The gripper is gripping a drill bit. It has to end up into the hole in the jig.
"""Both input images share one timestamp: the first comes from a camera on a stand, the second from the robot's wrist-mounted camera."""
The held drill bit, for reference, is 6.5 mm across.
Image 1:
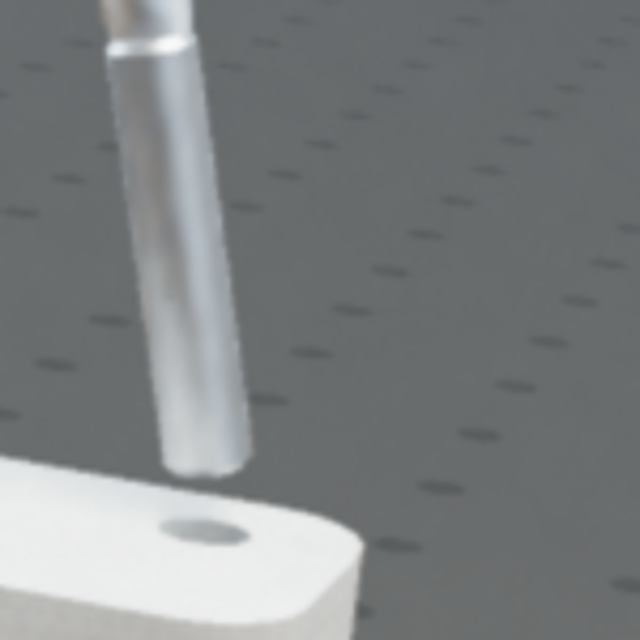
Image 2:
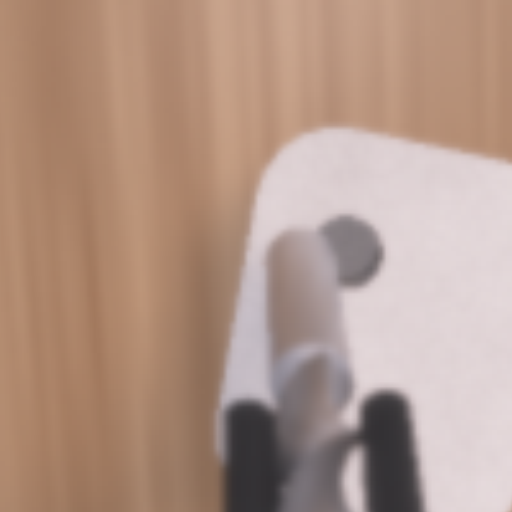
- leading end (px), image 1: (210, 466)
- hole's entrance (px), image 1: (205, 531)
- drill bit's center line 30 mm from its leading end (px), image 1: (153, 63)
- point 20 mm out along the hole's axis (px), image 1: (235, 262)
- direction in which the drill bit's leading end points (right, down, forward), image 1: [0.13, 0.93, 0.34]
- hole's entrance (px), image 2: (346, 253)
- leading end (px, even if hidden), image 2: (299, 259)
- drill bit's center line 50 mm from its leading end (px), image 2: (322, 489)
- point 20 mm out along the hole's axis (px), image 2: (349, 268)
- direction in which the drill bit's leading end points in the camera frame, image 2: [-0.09, -0.49, 0.87]
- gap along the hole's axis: 3.7 mm
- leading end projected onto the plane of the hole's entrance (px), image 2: (300, 256)
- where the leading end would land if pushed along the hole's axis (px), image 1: (204, 515)

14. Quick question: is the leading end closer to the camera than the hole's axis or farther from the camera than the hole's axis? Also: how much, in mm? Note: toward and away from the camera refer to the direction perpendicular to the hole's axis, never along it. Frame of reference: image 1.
farther, 4.4 mm

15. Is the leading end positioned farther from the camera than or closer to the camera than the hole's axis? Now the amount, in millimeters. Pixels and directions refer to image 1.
farther, 4.4 mm

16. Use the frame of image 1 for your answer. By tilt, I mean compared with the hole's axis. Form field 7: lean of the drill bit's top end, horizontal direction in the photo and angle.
Left, 13.8°

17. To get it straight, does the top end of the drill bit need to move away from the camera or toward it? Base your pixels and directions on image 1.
Away

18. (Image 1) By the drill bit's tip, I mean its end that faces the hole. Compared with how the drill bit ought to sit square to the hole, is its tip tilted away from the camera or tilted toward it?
Away from the camera

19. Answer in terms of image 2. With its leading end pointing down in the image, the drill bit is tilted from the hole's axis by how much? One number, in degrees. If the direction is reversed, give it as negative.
-13.7

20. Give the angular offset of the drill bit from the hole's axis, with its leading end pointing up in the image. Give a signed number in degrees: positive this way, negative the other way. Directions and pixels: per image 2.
+13.7
